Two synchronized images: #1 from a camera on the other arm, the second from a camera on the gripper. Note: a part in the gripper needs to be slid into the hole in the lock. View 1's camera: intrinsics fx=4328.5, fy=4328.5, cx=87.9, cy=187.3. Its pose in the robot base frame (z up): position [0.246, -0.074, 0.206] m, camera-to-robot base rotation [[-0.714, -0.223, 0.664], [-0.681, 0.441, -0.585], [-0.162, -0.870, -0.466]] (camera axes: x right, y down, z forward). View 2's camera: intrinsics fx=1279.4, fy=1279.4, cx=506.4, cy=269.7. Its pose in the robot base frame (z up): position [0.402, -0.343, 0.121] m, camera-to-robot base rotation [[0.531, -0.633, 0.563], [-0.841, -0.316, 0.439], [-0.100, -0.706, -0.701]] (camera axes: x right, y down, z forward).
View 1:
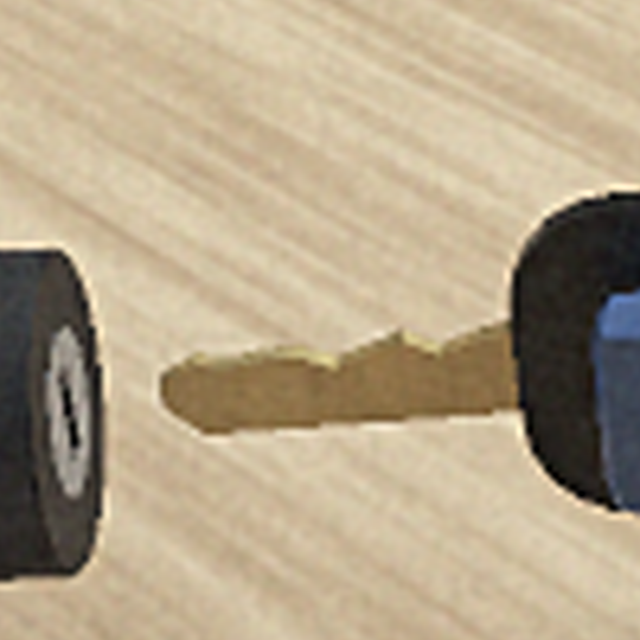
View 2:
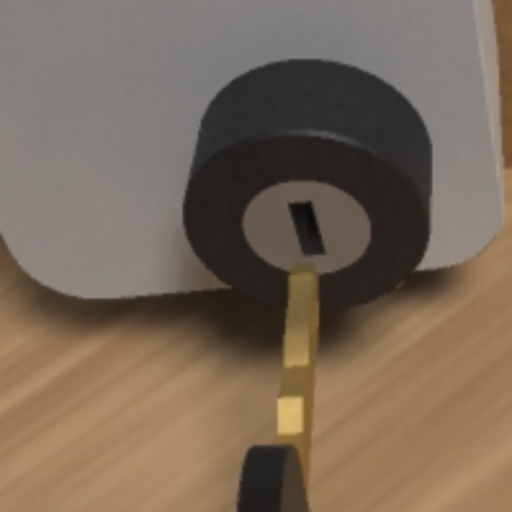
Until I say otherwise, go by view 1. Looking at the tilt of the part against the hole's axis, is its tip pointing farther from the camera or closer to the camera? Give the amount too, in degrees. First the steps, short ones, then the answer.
If it were straight, the part would be seen about 78° from end-on
It's seen about 79° from end-on
Its tail end leans 79 - 78 = 1° farther from the camera, so its tip points closer to the camera
Answer: 1° closer

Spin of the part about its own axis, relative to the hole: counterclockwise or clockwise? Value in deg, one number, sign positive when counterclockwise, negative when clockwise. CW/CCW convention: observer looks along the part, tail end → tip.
-6
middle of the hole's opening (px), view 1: (68, 412)
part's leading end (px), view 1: (162, 389)
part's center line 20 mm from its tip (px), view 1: (415, 370)
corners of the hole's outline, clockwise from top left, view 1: (63, 362), (79, 445), (74, 462), (58, 379)
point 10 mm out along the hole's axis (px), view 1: (193, 406)
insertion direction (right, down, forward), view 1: [-0.97, 0.06, 0.22]
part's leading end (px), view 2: (305, 271)
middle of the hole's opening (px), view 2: (307, 229)
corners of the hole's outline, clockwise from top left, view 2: (287, 202), (311, 200), (326, 254), (303, 256)
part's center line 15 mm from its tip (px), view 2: (297, 383)
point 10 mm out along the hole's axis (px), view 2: (299, 296)
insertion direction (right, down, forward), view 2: [-0.03, -0.70, 0.71]
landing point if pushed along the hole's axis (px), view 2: (311, 220)
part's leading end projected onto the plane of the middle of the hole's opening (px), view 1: (68, 394)
